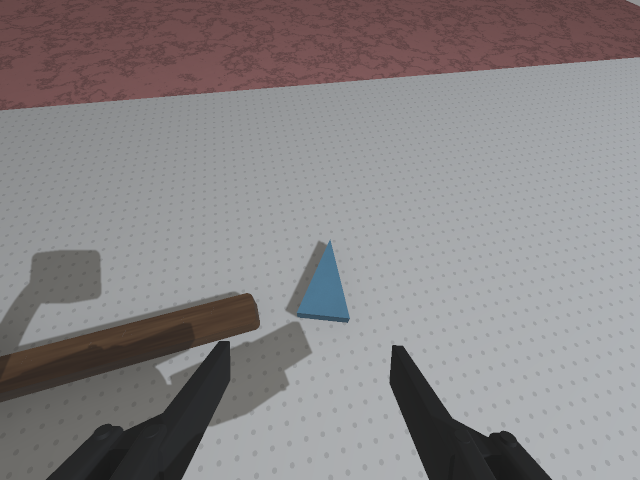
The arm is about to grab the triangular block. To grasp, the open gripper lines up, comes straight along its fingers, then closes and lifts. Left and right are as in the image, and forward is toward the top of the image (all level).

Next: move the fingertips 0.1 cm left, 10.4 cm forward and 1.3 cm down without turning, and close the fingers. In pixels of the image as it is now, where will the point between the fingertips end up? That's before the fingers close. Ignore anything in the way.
(311, 223)

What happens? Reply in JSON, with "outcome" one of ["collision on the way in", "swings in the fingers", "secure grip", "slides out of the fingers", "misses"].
{"outcome": "misses"}
